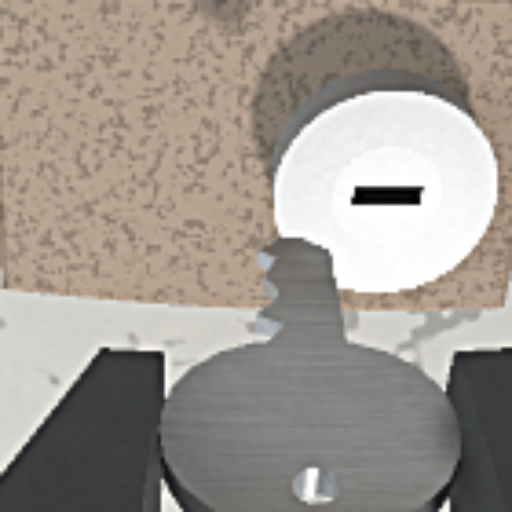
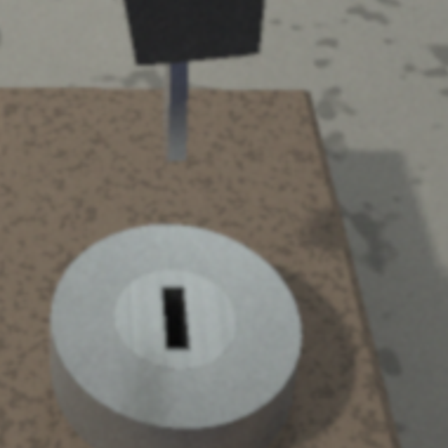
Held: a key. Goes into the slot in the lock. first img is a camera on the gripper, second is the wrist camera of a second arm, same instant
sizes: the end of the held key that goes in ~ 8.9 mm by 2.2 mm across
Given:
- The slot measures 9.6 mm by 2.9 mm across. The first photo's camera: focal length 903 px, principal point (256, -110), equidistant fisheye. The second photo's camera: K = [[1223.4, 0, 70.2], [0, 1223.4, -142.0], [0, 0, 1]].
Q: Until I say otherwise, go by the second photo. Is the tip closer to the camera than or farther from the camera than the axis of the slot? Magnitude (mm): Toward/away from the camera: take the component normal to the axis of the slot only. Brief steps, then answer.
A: The second photo: tip at (173, 153), slot at (175, 317)
The first photo: tip at (290, 245), slot at (387, 196)
Let g be the gap along the axis, d the offset away from the second photo's camera, and s the offset to the right in the second photo
s ≈ -1.6 mm
In the second photo it looks 19.4 mm out along the axis: 0.65 g + 0.76 d + 0.01 s = 19.4
In the first photo it looks 2.0 mm out along the axis: 0.46 g - 0.42 d - 0.78 s = 2.0
Solving: g = 14.0 mm, d = 13.6 mm
So: 13.6 mm farther

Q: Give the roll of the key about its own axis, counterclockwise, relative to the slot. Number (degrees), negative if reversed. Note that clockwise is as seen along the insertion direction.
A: 1

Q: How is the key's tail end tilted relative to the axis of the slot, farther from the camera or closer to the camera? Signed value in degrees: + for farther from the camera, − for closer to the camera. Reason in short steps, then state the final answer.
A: Tip at (173, 153)
10 mm back along its center line: (174, 92)
If it were straight, that would be at (177, 91)
The difference has a component of 0.7 px closer to the camera
At about 5.28 px/mm, that's 0.7 / 5.28 = 0.1 mm
Its tail end leans asin(0.1 / 10) = 1° that way, so its tip points farther from the camera
So: -1

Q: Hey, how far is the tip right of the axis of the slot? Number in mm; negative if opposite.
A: -1.6

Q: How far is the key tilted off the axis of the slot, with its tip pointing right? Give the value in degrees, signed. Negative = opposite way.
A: 2

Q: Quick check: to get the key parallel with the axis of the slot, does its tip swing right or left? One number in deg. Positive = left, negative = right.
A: 2

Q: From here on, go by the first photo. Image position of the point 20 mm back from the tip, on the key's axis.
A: (300, 346)

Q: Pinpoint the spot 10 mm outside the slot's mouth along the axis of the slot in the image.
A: (398, 231)

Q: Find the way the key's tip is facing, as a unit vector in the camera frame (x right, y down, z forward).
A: [-0.02, -0.15, 0.99]

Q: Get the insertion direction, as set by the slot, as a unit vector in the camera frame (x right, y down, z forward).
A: [-0.01, -0.12, 0.99]

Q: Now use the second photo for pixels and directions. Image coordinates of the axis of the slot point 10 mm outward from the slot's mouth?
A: (179, 259)

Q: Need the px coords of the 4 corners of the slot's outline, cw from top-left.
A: (160, 286), (184, 286), (190, 350), (165, 350)

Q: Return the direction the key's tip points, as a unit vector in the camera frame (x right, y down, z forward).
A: [0.02, 0.87, 0.49]

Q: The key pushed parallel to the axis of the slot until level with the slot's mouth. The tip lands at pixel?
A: (168, 234)

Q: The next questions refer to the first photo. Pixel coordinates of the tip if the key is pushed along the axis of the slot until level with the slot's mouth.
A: (286, 194)
